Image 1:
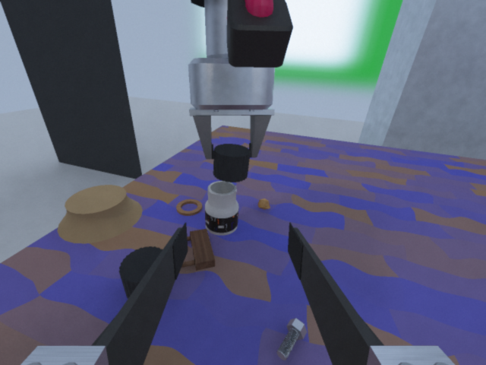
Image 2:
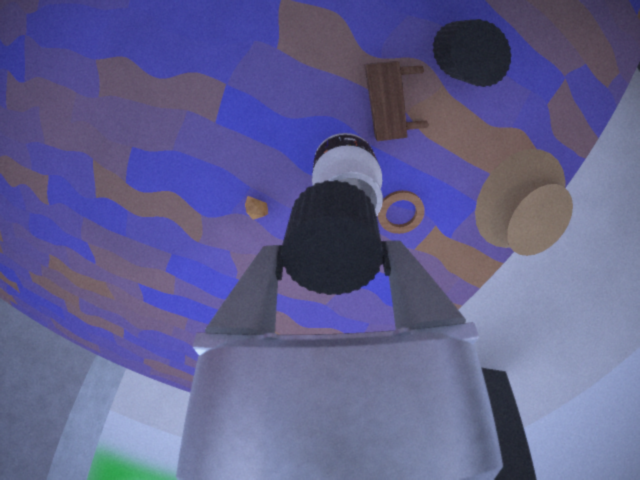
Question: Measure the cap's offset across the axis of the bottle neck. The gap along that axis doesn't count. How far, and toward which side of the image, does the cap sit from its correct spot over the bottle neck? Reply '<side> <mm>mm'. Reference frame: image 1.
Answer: right 9.3mm
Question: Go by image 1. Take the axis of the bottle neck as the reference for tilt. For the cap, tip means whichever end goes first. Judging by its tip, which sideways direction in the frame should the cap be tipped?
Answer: Right
